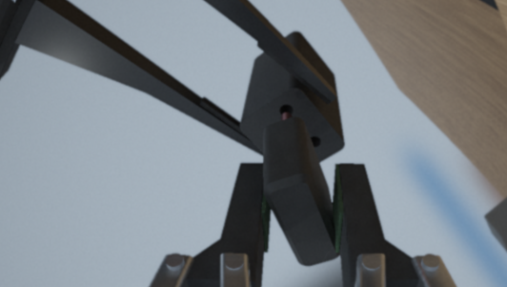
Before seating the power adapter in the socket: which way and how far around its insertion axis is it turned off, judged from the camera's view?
clockwise 19°
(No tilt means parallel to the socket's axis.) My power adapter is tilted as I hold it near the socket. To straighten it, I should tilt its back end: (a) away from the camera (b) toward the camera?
a
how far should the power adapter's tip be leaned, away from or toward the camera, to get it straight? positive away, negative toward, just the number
-3°
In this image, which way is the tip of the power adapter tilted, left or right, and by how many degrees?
Left, 4 degrees
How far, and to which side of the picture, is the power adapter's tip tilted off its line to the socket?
4° to the left
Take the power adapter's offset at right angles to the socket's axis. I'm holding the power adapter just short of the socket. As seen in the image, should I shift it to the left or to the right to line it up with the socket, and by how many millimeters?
To the right, 2 mm
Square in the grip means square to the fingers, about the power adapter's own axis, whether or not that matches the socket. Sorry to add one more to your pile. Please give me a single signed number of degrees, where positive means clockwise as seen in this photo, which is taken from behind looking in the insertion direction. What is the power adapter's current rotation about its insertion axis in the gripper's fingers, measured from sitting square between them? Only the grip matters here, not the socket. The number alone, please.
-19
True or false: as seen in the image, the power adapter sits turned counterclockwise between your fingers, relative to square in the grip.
True
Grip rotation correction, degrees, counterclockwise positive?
-19°
